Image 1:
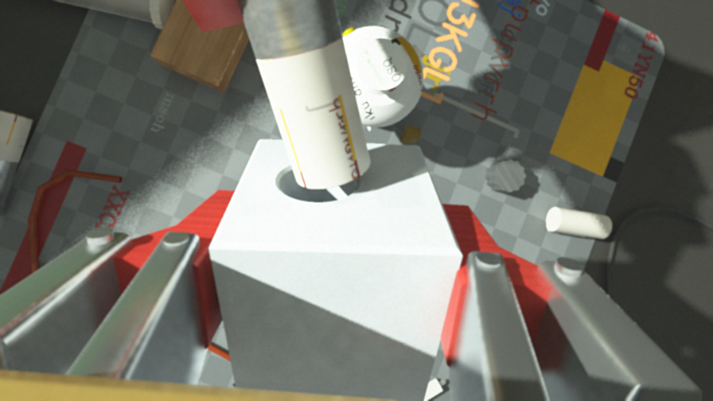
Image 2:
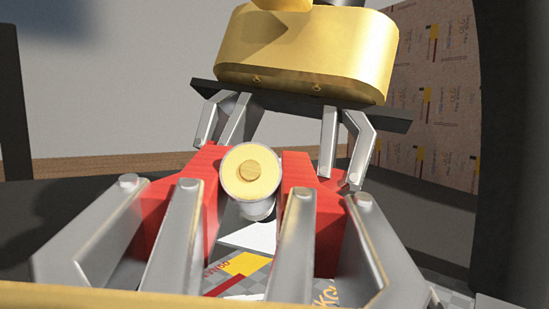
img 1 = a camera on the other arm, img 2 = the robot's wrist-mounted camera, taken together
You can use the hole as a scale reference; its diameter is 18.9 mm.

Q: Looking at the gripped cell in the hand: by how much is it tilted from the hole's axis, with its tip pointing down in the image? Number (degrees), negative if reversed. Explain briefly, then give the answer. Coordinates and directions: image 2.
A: Tip at (255, 202)
50 mm back along its center line: (252, 181)
If it were straight, that would be at (216, 167)
The difference has a component of 14.8 px down in the image
At about 2.78 px/mm, that's 14.8 / 2.78 = 5.3 mm
Its rear end leans asin(5.3 / 50) = 6° that way, so its tip points up in the image
Answer: -6

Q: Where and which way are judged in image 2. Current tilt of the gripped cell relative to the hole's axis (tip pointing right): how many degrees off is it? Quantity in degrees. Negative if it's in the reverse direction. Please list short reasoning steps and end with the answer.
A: Tip at (255, 202)
50 mm back along its center line: (252, 181)
If it were straight, that would be at (216, 167)
The difference has a component of 34.5 px right
At about 2.79 px/mm, that's 34.5 / 2.79 = 12.4 mm
Its rear end leans asin(12.4 / 50) = 14° that way, so its tip points left
Answer: -14
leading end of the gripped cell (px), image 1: (333, 170)
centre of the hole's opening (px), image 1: (317, 179)
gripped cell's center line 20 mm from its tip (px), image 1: (311, 89)
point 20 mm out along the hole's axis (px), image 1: (318, 98)
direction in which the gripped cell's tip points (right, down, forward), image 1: [0.22, 0.85, 0.48]
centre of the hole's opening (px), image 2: (264, 203)
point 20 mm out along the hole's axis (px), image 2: (253, 193)
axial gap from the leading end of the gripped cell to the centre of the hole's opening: 2.4 mm
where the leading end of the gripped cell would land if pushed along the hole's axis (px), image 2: (256, 203)
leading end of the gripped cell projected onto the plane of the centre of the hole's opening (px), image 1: (333, 179)
